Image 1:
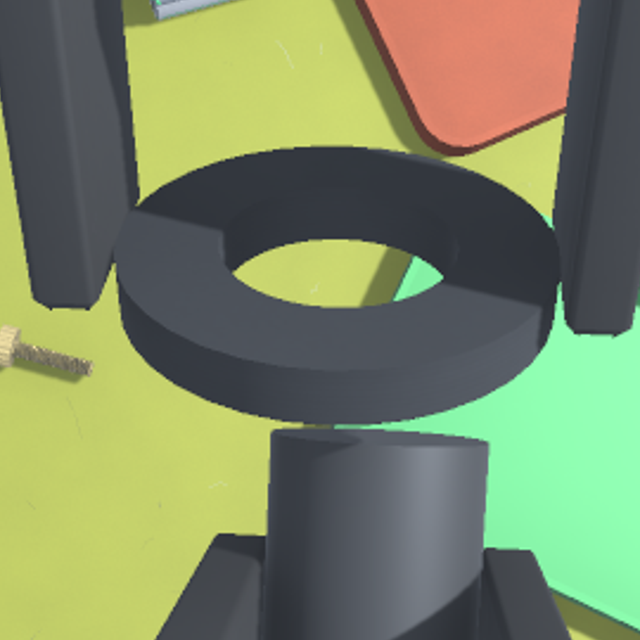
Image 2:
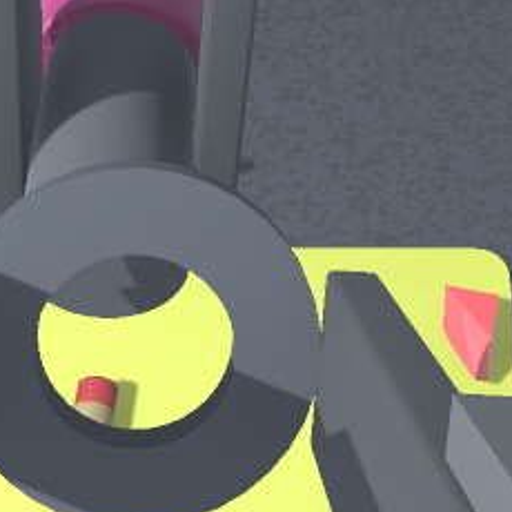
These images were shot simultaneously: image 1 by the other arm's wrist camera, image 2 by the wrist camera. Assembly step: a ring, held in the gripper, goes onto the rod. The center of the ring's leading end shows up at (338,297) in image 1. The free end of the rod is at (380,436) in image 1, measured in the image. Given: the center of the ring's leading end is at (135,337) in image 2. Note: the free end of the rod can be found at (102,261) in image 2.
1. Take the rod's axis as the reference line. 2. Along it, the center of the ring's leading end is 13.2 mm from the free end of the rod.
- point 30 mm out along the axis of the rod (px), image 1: (397,122)
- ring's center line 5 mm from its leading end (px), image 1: (338,250)
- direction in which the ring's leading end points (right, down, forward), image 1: [-0.03, 0.78, 0.63]
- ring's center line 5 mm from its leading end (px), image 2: (134,351)
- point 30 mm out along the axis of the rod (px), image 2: (81,473)
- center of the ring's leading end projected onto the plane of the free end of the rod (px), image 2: (141,252)
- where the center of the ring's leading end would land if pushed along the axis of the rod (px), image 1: (331,435)
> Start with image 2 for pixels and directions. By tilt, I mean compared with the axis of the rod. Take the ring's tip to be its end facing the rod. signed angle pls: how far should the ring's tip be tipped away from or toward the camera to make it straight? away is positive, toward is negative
-34°
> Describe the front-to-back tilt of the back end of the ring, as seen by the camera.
Leaning toward the camera
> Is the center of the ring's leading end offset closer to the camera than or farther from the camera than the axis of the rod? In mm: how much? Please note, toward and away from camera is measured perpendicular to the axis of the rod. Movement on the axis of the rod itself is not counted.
2.3 mm closer
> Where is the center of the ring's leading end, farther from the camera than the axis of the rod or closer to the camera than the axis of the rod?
closer
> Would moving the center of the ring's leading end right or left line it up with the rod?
left
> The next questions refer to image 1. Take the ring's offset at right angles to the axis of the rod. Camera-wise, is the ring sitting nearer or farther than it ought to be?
nearer
